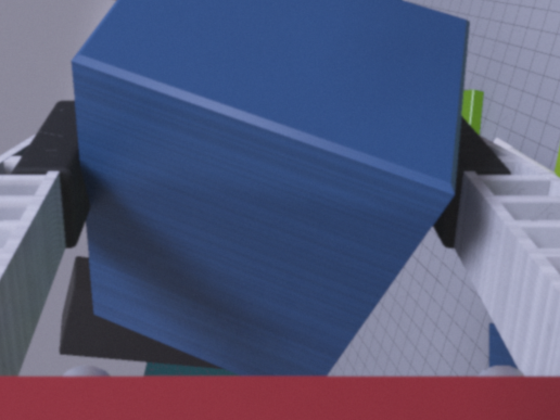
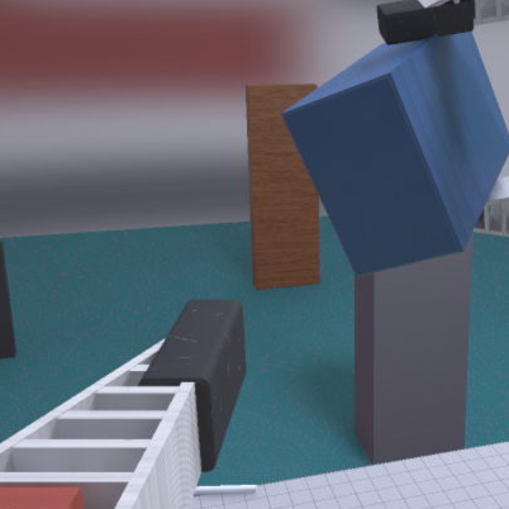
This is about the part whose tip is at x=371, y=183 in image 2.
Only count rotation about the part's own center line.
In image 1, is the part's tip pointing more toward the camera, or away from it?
away
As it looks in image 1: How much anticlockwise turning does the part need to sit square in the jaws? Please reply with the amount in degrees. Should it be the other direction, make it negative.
19
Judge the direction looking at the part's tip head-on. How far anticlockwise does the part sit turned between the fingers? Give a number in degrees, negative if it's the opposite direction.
19
